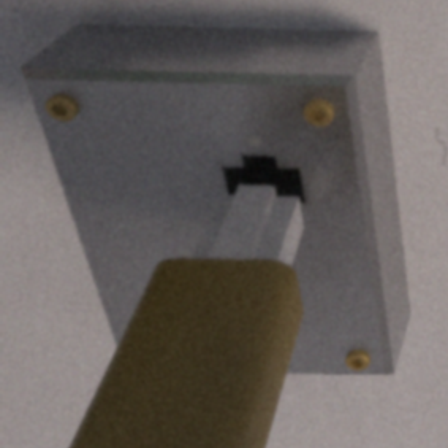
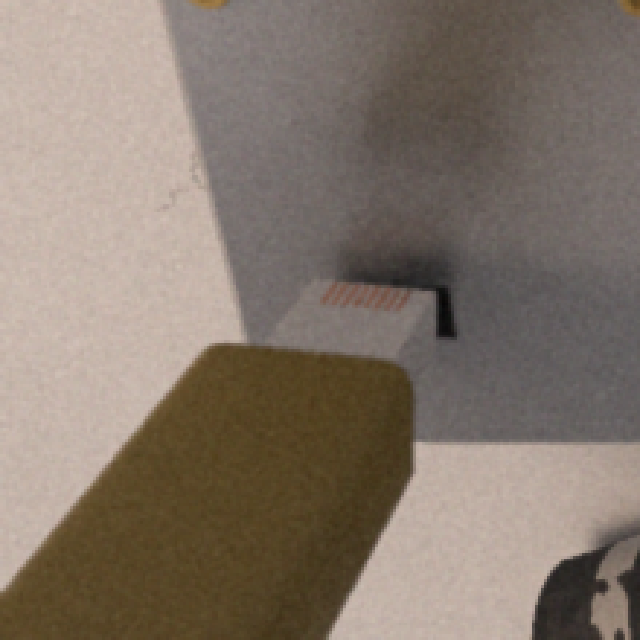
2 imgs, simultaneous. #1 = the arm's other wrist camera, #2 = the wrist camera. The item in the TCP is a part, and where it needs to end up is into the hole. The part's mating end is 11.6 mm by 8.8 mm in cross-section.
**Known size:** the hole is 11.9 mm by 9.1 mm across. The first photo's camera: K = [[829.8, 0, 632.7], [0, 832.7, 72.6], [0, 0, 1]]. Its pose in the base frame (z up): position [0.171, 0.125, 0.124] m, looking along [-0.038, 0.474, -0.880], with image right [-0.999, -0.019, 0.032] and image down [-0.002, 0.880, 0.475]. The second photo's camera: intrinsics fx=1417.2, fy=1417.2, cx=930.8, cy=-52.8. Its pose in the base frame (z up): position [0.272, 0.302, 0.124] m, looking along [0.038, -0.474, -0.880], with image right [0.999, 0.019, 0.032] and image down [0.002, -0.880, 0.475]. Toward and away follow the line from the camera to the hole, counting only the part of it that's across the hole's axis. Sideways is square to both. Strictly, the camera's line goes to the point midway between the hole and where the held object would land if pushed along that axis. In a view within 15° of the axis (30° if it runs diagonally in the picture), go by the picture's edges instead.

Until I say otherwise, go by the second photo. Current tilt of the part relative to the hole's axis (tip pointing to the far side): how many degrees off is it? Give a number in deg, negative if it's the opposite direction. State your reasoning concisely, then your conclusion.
If it were straight, the part would be seen about 46° from end-on
It's seen about 40° from end-on
Its back end leans 46 - 40 = 6° to the near side, so its tip points to the far side
So: 6

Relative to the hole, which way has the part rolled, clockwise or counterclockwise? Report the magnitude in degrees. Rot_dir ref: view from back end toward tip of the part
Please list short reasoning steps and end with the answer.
Across its tip, its midline runs from (315, 307) to (436, 319)
Matched to the hole, that would run from (316, 310) to (436, 316)
So it's rolled about 4° clockwise
So: 4° clockwise

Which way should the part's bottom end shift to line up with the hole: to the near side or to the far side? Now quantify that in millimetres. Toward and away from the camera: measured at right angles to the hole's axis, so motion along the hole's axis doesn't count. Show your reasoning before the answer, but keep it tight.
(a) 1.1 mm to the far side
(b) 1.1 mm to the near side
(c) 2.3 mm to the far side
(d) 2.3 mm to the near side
The second photo: tip at (376, 313), hole at (392, 312)
The first photo: tip at (262, 210), hole at (264, 185)
Let g be the gap along the axis, d the offset away from the second photo's camera, and s the offset to the right in the second photo
s ≈ -1.4 mm
In the second photo it looks 0.5 mm out along the axis: 0.71 g + 0.7 d = 0.5
In the first photo it looks 3.5 mm out along the axis: 0.66 g - 0.75 d + 0.1 s = 3.5
Solving: g = 2.9 mm, d = -2.3 mm
So: c

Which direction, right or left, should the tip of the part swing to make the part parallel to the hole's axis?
left

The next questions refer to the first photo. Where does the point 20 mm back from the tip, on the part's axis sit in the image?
(221, 318)

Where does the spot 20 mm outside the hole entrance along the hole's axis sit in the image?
(211, 272)

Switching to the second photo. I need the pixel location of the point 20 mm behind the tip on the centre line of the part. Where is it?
(283, 452)

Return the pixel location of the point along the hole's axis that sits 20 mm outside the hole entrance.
(322, 474)

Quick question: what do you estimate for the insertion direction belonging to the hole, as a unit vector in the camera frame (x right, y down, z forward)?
[-0.03, -0.47, 0.88]

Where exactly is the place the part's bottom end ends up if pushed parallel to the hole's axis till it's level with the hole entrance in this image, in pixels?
(385, 292)

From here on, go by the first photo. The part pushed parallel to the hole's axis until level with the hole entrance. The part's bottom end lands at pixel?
(269, 198)

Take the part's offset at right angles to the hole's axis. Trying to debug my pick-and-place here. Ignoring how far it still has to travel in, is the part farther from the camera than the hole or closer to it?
Farther

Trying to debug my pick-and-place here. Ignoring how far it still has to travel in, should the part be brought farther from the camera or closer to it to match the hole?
Closer
